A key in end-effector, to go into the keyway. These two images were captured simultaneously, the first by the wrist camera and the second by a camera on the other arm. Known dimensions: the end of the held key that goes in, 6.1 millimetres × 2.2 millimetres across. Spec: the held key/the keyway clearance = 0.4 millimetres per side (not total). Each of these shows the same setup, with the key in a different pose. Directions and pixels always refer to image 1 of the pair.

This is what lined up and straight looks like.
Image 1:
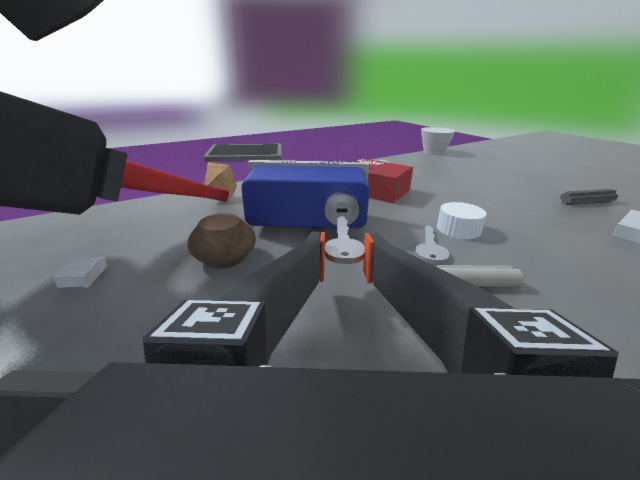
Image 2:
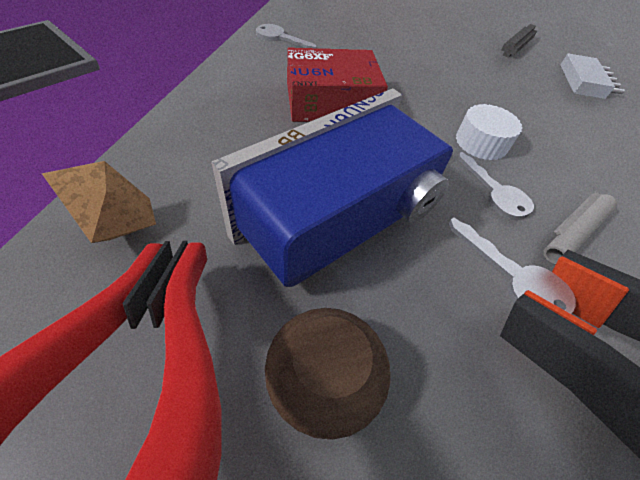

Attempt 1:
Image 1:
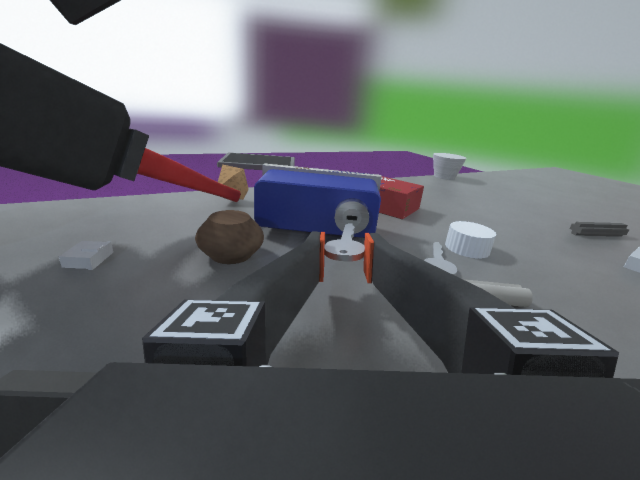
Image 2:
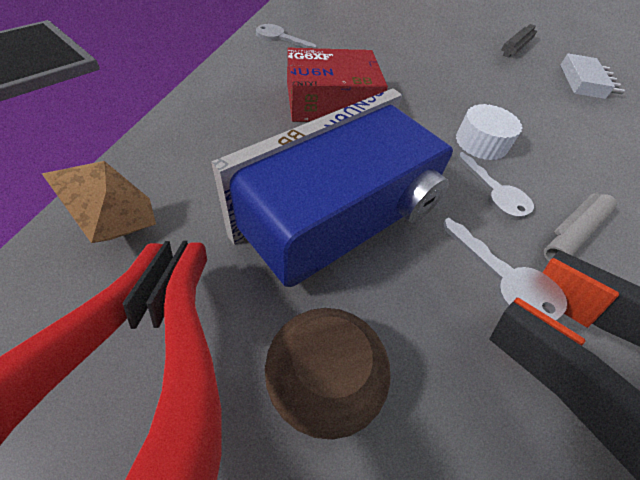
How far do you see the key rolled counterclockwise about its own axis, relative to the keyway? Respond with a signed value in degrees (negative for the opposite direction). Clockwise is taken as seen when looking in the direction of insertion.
+3.8

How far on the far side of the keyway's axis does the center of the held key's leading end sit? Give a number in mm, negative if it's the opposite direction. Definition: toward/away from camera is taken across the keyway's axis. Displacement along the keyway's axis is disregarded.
+1.0

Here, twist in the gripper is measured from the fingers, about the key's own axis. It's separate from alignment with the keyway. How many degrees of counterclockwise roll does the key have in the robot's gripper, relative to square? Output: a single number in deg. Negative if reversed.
-0.4

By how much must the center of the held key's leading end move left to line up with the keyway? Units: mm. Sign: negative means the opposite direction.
-0.8

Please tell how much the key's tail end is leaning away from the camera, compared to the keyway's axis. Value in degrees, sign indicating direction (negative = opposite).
-3.2

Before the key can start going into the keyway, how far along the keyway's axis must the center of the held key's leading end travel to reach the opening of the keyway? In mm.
9.9 mm

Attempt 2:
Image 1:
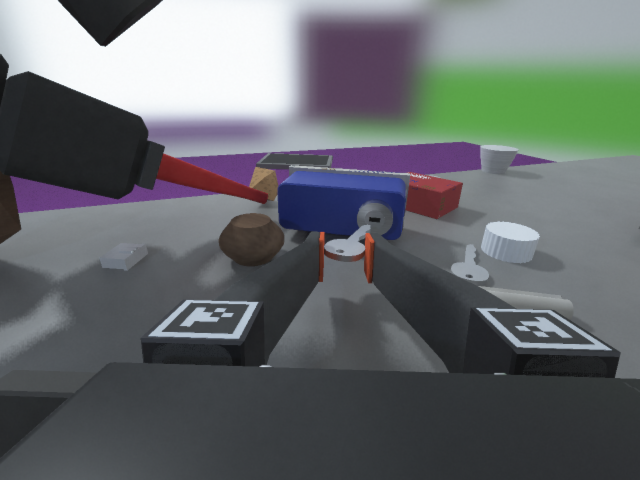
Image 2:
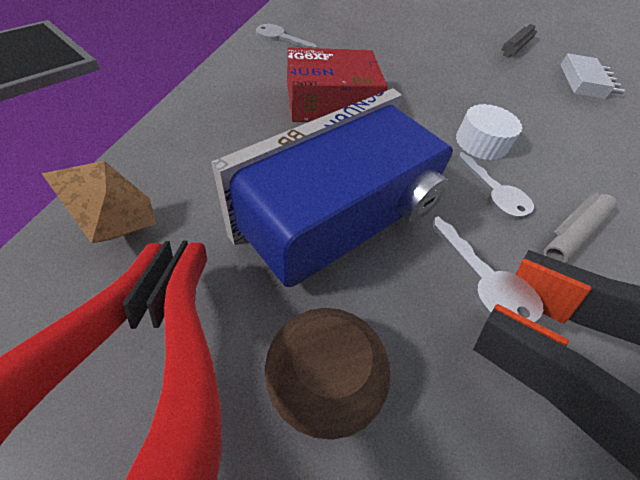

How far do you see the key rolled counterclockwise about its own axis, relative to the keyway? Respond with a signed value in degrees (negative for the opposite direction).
0.0

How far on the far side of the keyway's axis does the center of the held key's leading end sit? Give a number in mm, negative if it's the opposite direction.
+2.3

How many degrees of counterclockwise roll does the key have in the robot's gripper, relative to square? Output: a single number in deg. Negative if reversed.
-1.3

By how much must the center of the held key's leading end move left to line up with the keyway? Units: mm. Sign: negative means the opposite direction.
-2.5

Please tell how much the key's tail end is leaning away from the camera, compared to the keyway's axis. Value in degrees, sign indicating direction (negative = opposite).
-1.8

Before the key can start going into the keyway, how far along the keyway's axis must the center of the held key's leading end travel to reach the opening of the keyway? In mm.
6.7 mm

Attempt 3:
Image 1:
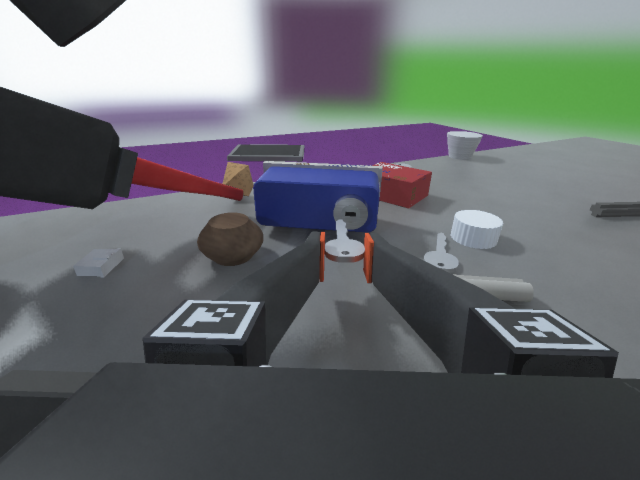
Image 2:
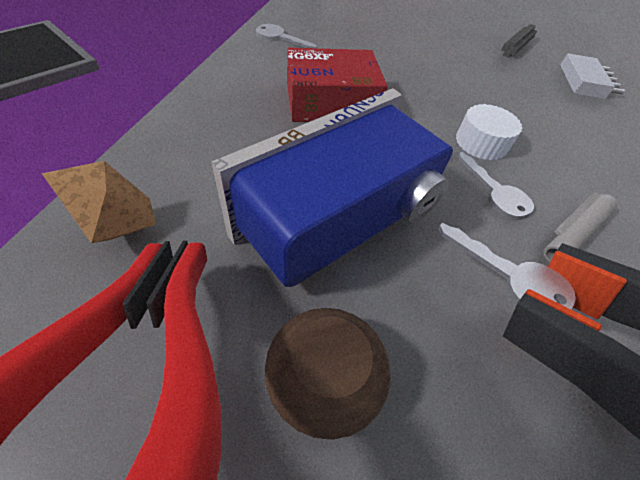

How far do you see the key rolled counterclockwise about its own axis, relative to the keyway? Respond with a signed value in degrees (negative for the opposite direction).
+0.5

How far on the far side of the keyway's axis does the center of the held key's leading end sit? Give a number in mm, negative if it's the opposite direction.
+0.9

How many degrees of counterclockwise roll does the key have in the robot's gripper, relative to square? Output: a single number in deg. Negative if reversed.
+0.4

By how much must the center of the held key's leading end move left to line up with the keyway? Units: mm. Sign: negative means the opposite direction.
-5.4

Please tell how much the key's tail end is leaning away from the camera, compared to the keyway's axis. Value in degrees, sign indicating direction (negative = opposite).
-3.8

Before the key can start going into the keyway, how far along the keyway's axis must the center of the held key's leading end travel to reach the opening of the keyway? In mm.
10.6 mm
